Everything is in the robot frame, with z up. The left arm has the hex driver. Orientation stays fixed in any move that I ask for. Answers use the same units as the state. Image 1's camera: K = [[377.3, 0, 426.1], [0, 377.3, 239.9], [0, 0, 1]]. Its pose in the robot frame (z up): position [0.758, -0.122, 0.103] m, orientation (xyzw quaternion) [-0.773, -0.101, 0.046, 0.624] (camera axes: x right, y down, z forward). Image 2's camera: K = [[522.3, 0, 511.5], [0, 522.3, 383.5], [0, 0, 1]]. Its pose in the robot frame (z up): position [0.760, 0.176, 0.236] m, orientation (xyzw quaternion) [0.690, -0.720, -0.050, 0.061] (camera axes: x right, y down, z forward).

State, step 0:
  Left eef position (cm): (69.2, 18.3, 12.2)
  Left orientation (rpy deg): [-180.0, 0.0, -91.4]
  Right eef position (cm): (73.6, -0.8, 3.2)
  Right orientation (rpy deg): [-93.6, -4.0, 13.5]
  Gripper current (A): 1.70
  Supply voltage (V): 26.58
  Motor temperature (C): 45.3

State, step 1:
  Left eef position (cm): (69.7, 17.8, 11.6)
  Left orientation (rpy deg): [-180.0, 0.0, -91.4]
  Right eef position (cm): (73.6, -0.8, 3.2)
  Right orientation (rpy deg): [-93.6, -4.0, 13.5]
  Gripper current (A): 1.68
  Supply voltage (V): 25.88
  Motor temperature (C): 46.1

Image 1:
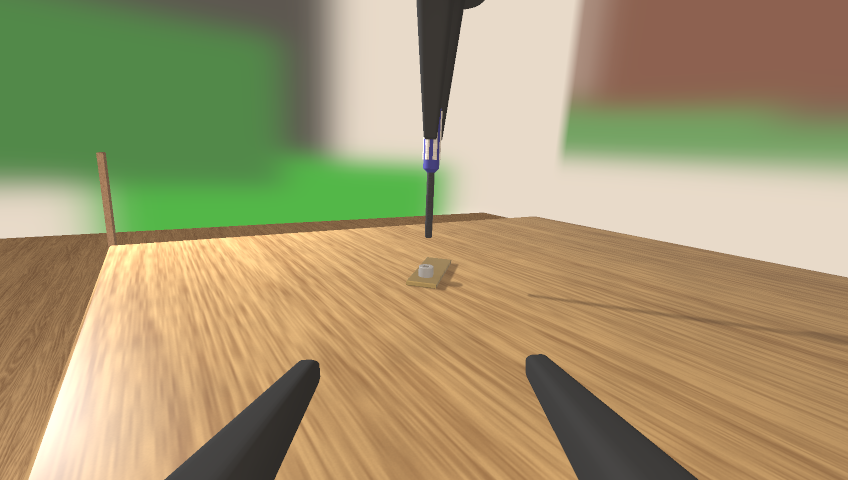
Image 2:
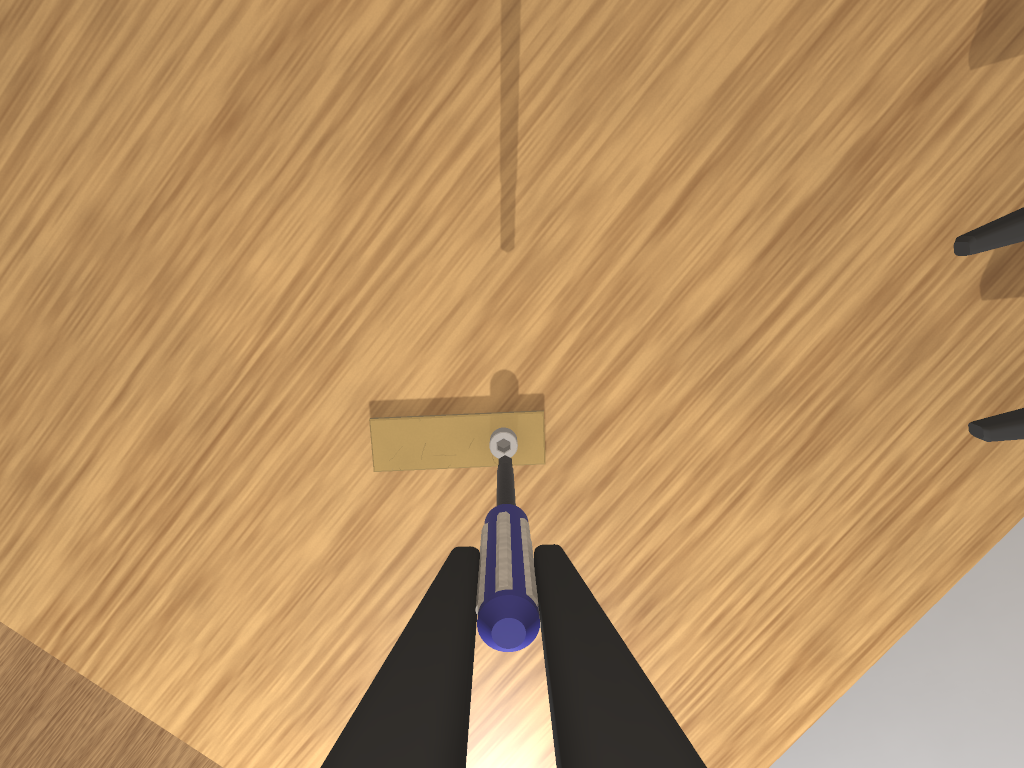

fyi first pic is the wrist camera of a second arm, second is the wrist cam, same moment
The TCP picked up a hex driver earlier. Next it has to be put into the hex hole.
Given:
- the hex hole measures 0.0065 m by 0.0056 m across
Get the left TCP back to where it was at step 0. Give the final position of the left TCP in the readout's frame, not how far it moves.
(69.2, 18.3, 12.2)
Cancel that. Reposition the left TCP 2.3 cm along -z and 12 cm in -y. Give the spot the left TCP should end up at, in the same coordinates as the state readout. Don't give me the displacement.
(69.7, 5.8, 9.3)
